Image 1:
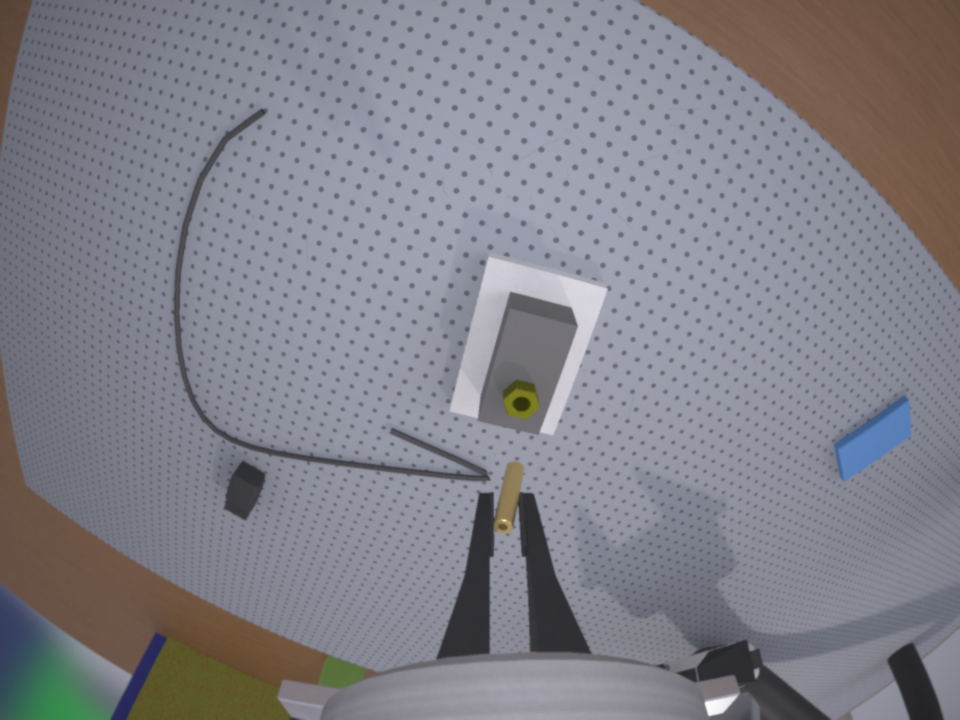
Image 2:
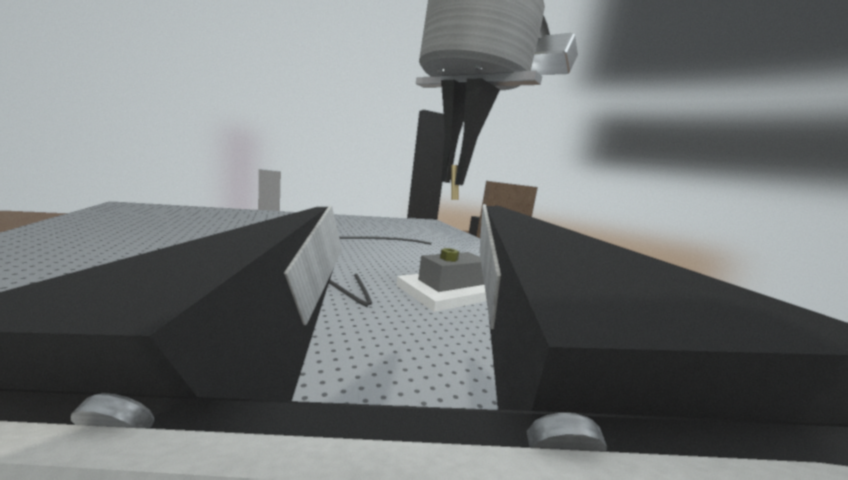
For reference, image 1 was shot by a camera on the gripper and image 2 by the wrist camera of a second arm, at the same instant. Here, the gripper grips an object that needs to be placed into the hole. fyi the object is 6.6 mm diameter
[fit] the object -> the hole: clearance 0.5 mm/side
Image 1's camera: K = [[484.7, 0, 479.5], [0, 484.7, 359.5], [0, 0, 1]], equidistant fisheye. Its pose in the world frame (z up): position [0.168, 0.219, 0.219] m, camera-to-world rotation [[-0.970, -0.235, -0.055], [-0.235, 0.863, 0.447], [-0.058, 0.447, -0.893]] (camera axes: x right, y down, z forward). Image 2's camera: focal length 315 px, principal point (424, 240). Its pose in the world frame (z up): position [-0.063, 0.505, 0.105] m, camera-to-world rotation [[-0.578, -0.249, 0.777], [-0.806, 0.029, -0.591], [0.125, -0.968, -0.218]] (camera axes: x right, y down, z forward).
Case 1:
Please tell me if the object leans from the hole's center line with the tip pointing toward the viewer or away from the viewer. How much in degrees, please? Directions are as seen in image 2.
toward, 2°
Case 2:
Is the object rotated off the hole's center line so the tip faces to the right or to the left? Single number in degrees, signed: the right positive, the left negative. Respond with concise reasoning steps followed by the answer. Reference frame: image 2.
Tip at (454, 199)
20 mm back along its center line: (455, 175)
If it were straight, that would be at (458, 175)
The difference has a component of 3.4 px to the left
At about 1.21 px/mm, that's 3.4 / 1.21 = 2.8 mm
Its rear end leans asin(2.8 / 20) = 8° that way, so its tip points to the right
=> 8
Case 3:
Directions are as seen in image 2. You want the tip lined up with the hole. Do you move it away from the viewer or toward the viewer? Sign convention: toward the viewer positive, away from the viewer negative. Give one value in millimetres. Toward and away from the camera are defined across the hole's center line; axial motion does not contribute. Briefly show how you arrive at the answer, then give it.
Image 2: tip at (454, 199), hole at (450, 250)
Image 1: tip at (515, 468), hole at (521, 404)
Let g be the gap along the axis, d the offset away from image 2's camera, and s the offset to the right in image 2
s ≈ -2.4 mm
In image 2 it looks 42.4 mm out along the axis: 0.97 g + 0.24 d = 42.4
In image 1 it looks 22.8 mm out along the axis: 0.53 g - 0.73 d - 0.43 s = 22.8
Solving: g = 43.3 mm, d = 1.6 mm
=> 1.6
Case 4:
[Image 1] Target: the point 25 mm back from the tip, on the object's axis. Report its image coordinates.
(504, 519)
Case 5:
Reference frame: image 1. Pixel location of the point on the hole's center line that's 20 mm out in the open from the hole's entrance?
(522, 431)
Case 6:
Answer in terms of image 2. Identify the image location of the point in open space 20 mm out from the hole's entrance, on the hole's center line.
(453, 227)
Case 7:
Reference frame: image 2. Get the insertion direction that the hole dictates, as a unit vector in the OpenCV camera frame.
[-0.12, 0.97, 0.22]
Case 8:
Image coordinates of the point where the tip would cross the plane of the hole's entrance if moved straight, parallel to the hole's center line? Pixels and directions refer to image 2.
(447, 249)
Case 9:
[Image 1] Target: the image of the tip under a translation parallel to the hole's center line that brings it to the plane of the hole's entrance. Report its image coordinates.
(514, 405)
